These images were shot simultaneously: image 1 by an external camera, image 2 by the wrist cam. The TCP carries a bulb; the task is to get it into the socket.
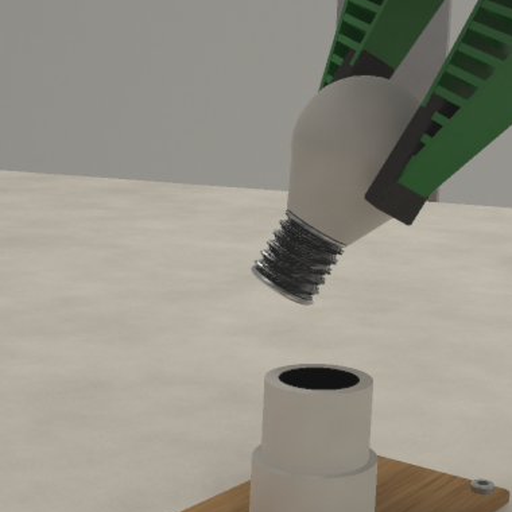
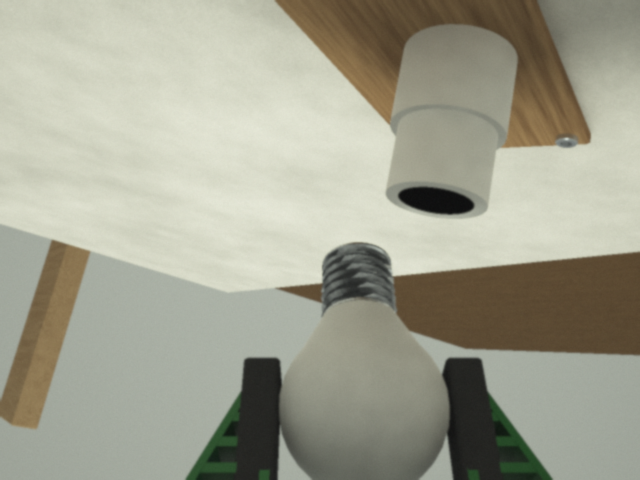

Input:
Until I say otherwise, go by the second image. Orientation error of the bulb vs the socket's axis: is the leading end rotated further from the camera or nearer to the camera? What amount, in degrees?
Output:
26 degrees further

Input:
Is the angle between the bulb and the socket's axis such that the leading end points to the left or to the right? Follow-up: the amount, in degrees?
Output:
12 degrees left

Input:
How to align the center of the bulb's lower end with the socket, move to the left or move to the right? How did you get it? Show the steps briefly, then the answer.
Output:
Leading end at (356, 263), socket at (435, 201)
Gap along the axis ≈ 17.6 mm
Pushed straight in, it lands at (369, 194)
Its miss has a component of 66.0 px to the left
Scale that way ≈ 4.18 px/mm
Offset = 66.0 / 4.18 = 15.8 mm
Answer: Right

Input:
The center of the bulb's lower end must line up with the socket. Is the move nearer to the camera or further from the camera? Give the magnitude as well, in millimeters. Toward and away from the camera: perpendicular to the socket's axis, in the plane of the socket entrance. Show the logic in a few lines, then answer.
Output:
The second image: leading end at (356, 263), socket at (435, 201)
The first image: leading end at (280, 287), socket at (319, 378)
Let g be the gap along the axis, d the offset away from the second image's camera, and s the offset to the right in the second image
s ≈ -15.8 mm
In the second image it looks 17.3 mm out along the axis: 0.94 g + 0.34 d + 0.02 s = 17.3
In the first image it looks -10.1 mm across the axis (right is positive): -0.88 d + 0.47 s = -10.1
Solving: g = 17.6 mm, d = 3.0 mm
Answer: 3.0 mm nearer
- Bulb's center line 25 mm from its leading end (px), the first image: (336, 196)
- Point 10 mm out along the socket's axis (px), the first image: (321, 334)
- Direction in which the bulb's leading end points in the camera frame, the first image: [-0.53, 0.85, 0.05]
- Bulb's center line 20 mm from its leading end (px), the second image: (359, 334)
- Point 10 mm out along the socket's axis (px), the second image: (429, 241)
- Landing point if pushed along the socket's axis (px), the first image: (276, 361)
